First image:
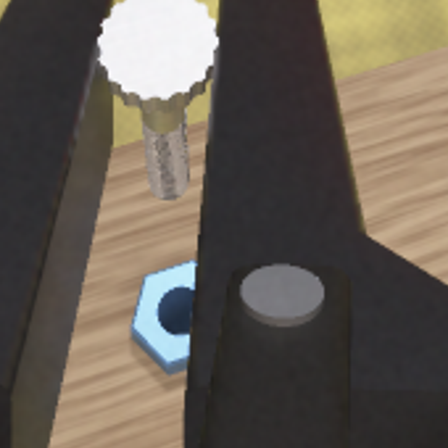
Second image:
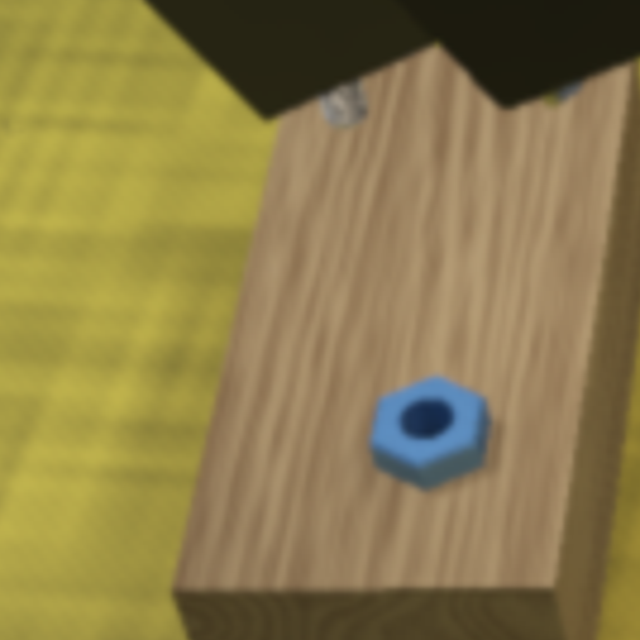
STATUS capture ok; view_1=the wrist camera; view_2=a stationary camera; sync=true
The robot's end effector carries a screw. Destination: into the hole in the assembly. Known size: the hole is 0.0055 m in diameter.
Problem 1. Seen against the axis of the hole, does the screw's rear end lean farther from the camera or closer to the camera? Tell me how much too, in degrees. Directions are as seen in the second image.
Unclear from this view: somewhere between 21 deg closer and 8 deg farther. A closer look or another angle would help.
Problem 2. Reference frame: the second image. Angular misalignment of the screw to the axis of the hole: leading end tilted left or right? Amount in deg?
Can't tell exactly from this view: somewhere between 10 deg left and 20 deg right. A closer look or another angle would help.
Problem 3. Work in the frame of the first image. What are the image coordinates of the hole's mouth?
(180, 311)
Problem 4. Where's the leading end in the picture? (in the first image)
(169, 180)
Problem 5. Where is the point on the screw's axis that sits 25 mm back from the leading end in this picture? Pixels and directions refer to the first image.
(159, 64)
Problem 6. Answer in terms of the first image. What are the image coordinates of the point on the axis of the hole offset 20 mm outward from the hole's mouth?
(176, 252)
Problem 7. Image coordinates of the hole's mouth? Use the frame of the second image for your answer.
(426, 418)
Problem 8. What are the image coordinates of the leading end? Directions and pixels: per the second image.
(347, 114)
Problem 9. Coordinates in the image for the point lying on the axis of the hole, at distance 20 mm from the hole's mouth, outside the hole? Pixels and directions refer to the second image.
(388, 274)
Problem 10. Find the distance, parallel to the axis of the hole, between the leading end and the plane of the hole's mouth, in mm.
41 mm
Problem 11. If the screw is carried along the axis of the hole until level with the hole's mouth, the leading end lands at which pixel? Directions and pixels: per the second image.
(427, 420)
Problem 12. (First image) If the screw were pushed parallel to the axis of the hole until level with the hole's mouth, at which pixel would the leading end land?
(179, 312)
